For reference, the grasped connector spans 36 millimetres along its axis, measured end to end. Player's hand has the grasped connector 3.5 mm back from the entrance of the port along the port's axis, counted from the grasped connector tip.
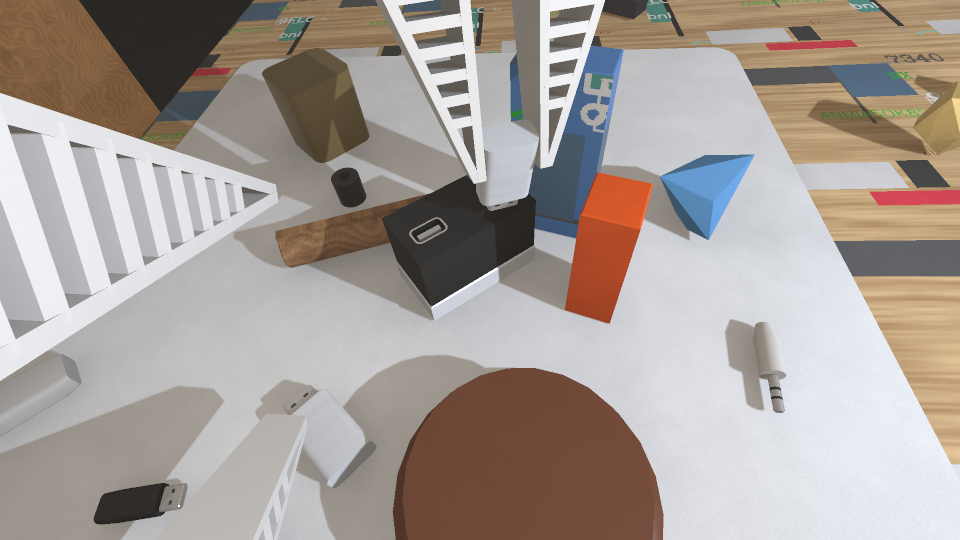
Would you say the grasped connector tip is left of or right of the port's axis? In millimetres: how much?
30 mm right
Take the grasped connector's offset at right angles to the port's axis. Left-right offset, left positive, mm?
-30 mm
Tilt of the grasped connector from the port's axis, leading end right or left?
left
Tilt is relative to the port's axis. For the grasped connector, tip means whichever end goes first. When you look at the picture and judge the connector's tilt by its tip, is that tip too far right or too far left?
The tip is too far left.
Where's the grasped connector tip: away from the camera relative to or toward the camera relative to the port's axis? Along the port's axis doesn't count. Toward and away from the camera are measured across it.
away
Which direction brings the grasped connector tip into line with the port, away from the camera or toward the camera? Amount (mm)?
7 mm toward
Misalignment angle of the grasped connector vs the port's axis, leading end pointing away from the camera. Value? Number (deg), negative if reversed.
10
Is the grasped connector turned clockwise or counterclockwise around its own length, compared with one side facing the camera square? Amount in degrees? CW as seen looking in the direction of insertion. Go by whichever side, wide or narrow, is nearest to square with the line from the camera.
24° counterclockwise
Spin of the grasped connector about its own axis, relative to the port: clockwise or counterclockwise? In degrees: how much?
18° clockwise
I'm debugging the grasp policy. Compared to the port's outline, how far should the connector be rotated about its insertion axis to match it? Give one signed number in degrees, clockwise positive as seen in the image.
-18°
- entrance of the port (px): (428, 230)
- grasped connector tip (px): (500, 201)
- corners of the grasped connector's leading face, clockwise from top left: (483, 198), (512, 191), (518, 204), (488, 212)
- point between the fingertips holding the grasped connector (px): (507, 168)
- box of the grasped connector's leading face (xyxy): [483, 191, 518, 212]
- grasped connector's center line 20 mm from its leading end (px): (504, 167)
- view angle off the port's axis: 44°
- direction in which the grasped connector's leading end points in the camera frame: [-0.03, 0.47, 0.88]
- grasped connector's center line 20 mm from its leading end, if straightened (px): (499, 161)
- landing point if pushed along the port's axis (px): (501, 207)
